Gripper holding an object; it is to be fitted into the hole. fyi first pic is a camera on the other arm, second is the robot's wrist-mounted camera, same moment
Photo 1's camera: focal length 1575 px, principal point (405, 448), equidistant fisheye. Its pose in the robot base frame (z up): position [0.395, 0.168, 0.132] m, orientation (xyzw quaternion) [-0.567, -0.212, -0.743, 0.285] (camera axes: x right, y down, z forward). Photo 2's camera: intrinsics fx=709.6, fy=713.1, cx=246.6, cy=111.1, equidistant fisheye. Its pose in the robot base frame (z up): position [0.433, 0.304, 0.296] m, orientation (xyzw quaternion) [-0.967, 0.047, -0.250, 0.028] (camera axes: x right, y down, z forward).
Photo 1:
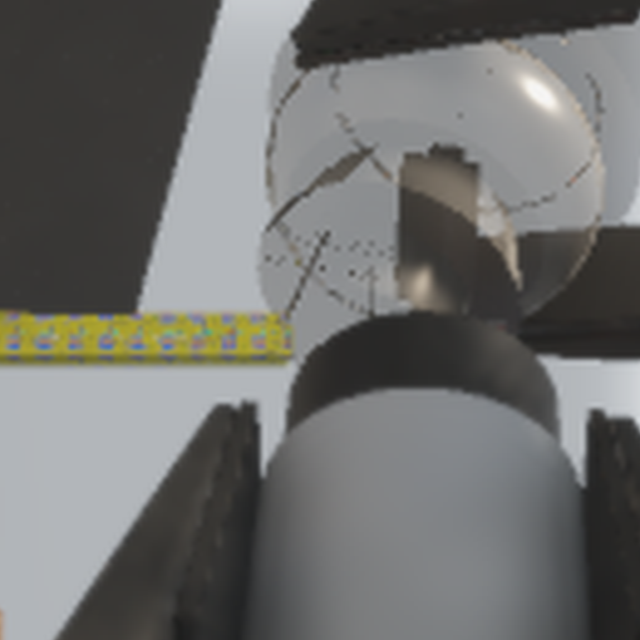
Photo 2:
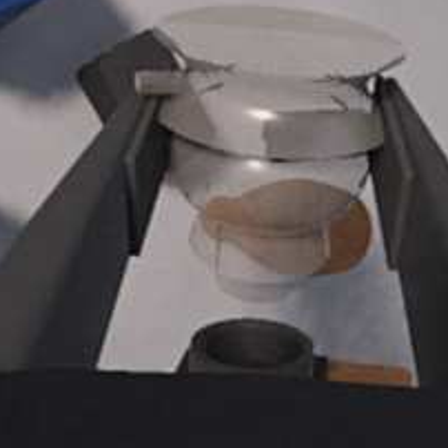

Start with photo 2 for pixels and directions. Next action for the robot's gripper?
Tilt the object's back end 2.7° to the left and 13.0° further from the camera, pivoting on its tip. Shift the object 7 mm nearer to the camera. Then guide it straight in.
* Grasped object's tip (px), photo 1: (362, 350)
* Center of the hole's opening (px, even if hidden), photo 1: (423, 415)
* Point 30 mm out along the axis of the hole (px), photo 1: (428, 221)
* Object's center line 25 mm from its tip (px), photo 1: (425, 200)
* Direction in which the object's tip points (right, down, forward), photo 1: [-0.25, 0.70, -0.67]
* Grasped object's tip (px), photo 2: (255, 279)
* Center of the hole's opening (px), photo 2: (252, 343)
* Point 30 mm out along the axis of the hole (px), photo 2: (259, 200)
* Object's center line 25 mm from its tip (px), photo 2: (267, 169)
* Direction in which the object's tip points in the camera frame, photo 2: [-0.08, 0.93, 0.36]
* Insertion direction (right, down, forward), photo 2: [-0.04, 0.99, 0.14]
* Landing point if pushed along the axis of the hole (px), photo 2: (253, 330)
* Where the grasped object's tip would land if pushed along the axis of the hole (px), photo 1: (357, 432)

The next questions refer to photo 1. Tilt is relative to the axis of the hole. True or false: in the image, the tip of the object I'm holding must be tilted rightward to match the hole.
True

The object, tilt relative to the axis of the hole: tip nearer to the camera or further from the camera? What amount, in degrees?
2.4° further

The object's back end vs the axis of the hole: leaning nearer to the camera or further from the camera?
Nearer
